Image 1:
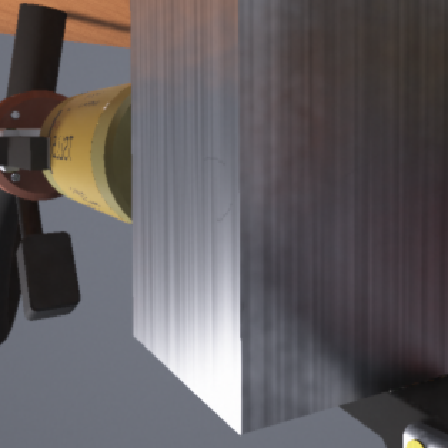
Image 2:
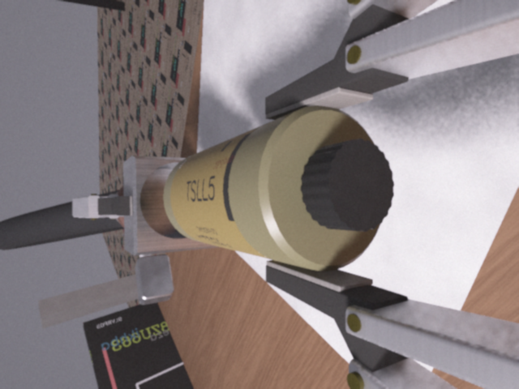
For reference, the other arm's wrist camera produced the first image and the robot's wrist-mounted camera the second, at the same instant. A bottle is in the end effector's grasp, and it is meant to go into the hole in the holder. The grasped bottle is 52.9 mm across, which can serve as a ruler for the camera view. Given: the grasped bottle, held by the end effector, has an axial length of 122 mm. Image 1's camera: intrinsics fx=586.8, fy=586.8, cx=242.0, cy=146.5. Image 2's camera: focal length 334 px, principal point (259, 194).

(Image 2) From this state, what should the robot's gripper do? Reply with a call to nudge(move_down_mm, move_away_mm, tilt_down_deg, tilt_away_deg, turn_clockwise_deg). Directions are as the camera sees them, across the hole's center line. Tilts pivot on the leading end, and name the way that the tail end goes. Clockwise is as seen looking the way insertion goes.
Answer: nudge(0.6, 1.0, 0, 0, 0)
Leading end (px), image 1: (187, 155)
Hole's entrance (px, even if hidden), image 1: (290, 160)
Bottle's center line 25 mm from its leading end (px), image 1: (158, 153)
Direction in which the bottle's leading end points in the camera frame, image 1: [0.49, 0.02, -0.87]
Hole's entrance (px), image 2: (179, 200)
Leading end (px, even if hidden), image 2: (207, 197)
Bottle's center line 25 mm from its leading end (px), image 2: (224, 196)
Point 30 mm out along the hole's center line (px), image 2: (192, 199)
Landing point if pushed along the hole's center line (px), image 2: (178, 199)
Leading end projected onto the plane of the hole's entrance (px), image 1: (292, 164)
